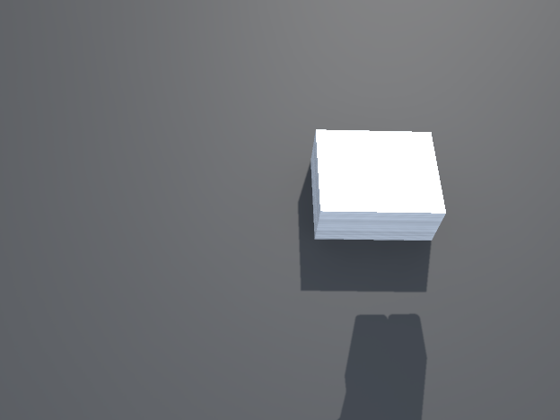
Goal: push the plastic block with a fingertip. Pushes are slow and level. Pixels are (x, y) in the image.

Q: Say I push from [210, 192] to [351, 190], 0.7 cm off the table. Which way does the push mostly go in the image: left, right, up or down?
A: right

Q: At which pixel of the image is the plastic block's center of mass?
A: [373, 185]

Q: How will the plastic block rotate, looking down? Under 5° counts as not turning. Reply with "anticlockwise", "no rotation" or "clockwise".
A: no rotation
